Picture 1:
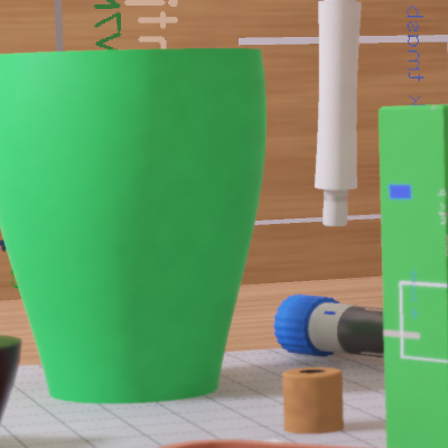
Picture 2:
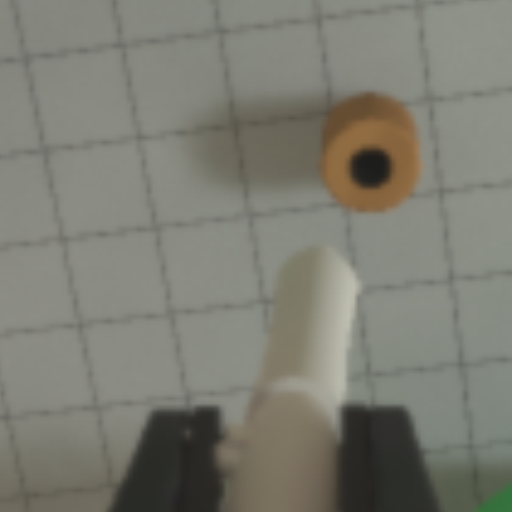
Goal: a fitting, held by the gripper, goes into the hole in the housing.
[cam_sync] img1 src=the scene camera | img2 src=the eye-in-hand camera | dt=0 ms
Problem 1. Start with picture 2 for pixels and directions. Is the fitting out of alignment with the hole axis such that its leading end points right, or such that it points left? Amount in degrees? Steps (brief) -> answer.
Leading end at x=319, y=265
50 mm back along its center line: x=291, y=444
If it were straight, that would be at x=311, y=484
The difference has a component of 19.7 px left
At about 11.96 px/mm, that's 19.7 / 11.96 = 1.6 mm
Its back end leans asin(1.6 / 50) = 2° that way, so its leading end points right
So: 2° right
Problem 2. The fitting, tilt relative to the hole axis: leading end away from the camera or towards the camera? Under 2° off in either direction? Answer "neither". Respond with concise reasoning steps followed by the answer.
If it were straight, the fitting would be seen about 22° from end-on
It's seen about 18° from end-on
Its back end leans 22 - 18 = 4° towards the camera, so its leading end points away from the camera
So: away
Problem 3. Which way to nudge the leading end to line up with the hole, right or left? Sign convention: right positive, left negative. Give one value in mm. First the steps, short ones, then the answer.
Leading end at x=319, y=265, hole at x=370, y=167
Gap along the axis ≈ 29.8 mm
Pushed straight in, it lands at x=323, y=176
Its miss has a component of 47.2 px left
Scale that way ≈ 8.17 px/mm
Offset = 47.2 / 8.17 = 5.8 mm
So: 5.8
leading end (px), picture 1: x=335, y=224
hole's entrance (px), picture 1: x=312, y=371
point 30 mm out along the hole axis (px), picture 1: x=308, y=225
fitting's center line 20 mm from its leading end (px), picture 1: x=337, y=127
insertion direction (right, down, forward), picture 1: [0.03, 1.00, 0.06]
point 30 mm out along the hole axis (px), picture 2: x=373, y=256
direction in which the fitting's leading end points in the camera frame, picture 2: [0.08, -0.32, 0.94]
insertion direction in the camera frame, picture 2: [0.05, -0.39, 0.92]
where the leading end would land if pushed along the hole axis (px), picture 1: x=338, y=369
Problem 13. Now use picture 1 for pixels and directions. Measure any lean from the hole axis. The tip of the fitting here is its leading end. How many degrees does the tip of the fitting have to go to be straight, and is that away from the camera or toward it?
4°, toward the camera
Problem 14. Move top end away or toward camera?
away
